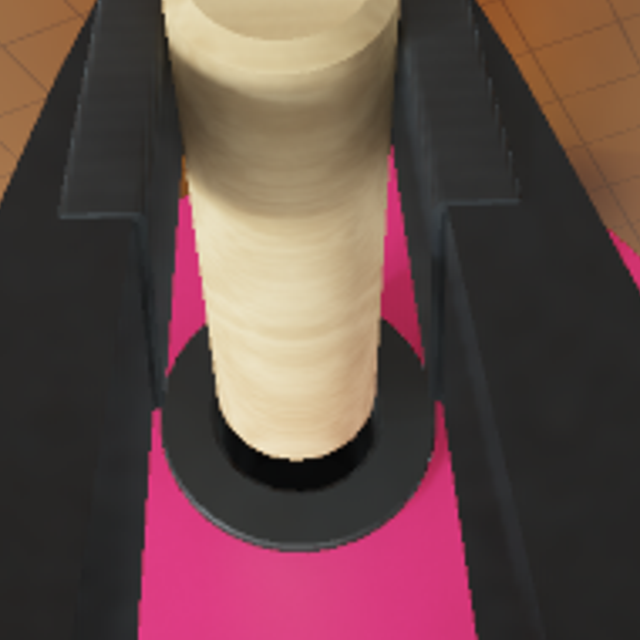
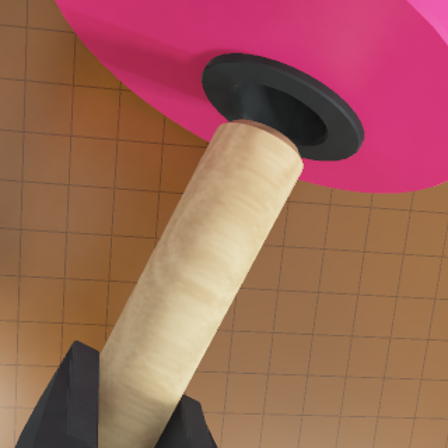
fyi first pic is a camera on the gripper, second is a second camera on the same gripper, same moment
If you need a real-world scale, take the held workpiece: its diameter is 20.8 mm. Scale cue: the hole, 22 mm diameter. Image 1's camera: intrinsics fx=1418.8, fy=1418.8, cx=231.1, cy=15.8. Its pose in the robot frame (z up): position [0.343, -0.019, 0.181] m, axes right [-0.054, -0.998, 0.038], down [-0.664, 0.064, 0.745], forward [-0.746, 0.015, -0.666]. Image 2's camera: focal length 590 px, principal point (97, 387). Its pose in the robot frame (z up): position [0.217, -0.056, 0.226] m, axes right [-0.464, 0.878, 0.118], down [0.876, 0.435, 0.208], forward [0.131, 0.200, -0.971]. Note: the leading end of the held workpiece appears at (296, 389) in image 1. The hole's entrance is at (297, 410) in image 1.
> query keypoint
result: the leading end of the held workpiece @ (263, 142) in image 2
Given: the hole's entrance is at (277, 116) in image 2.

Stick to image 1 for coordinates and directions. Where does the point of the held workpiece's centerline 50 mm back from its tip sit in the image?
(288, 185)
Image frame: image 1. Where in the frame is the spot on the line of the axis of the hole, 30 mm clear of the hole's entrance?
(292, 295)
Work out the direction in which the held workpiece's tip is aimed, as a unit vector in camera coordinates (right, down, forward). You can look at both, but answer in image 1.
[0.05, 0.63, 0.77]
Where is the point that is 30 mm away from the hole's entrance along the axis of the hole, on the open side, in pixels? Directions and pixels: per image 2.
(209, 241)
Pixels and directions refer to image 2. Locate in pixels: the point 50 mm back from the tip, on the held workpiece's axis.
(156, 345)
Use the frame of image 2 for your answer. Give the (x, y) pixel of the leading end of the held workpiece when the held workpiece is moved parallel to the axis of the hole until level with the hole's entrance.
(277, 116)
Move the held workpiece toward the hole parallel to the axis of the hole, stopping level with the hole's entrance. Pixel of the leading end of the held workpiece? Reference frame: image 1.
(297, 410)
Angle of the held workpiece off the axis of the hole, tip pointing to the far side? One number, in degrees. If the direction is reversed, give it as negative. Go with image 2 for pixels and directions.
2
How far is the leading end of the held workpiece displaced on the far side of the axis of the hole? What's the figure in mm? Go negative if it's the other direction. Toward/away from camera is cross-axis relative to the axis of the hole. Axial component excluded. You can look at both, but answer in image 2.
0.0
